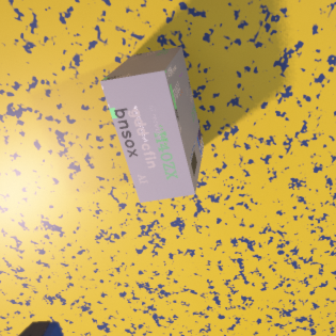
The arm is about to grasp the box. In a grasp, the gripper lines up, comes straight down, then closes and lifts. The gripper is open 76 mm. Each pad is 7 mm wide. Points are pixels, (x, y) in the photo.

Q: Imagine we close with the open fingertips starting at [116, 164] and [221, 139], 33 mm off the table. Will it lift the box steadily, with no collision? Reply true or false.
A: true
